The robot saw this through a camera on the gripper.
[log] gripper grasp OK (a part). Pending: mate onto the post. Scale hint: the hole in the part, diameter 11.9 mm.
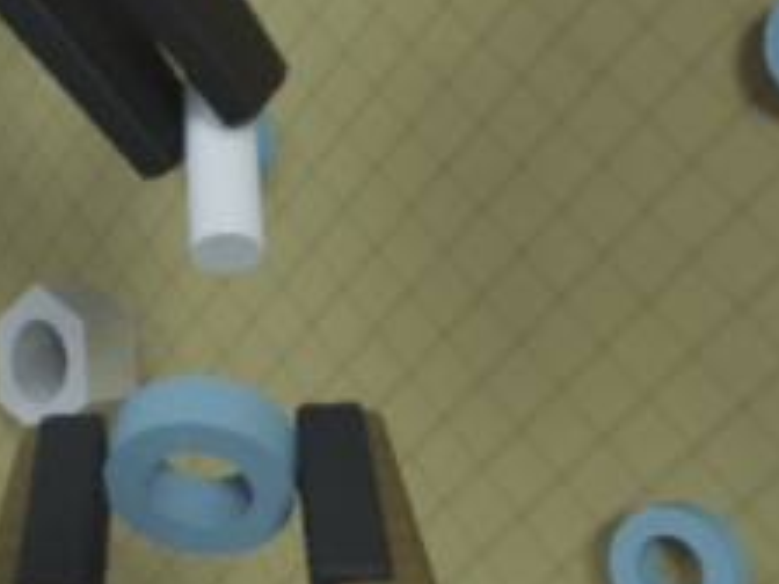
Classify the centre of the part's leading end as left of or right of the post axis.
Left
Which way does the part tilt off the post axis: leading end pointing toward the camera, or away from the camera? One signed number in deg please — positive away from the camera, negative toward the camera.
18.1
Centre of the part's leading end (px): (206, 441)
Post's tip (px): (226, 253)
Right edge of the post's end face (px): (264, 251)
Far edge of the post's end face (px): (227, 273)
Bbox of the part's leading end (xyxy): [114, 374, 299, 504]
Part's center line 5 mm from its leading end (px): (201, 475)
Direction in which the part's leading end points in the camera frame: [0.15, -0.58, 0.80]
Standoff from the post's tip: 25.1 mm
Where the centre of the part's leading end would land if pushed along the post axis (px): (199, 255)
